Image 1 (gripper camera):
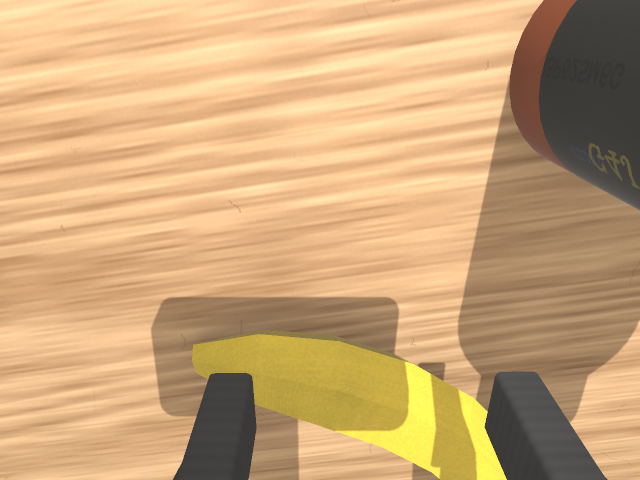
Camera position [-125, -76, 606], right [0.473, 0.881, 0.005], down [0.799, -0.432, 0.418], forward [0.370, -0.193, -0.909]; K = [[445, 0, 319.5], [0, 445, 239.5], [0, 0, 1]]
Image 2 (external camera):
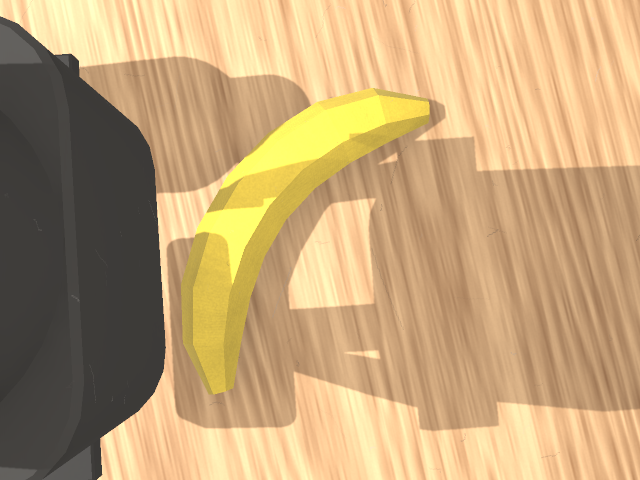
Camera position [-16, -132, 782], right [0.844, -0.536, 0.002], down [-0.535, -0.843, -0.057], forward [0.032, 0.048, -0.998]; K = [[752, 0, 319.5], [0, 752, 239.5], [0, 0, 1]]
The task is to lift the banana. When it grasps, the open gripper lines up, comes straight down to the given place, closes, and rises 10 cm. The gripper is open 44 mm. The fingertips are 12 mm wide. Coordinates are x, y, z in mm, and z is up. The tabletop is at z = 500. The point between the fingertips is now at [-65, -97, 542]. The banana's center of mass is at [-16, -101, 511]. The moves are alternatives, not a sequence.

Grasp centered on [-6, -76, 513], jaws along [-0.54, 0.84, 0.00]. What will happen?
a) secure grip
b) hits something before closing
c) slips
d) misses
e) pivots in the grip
b

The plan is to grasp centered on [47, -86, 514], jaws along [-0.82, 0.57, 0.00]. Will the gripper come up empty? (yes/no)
yes
